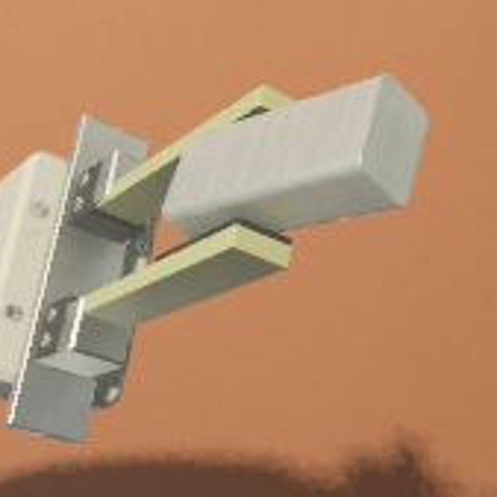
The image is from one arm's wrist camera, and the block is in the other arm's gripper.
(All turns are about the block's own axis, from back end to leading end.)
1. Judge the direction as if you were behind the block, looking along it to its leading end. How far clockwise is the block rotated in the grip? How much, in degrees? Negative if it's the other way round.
-9
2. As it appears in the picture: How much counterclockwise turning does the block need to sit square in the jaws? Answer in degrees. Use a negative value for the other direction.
9
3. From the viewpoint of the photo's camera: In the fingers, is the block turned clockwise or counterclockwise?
clockwise
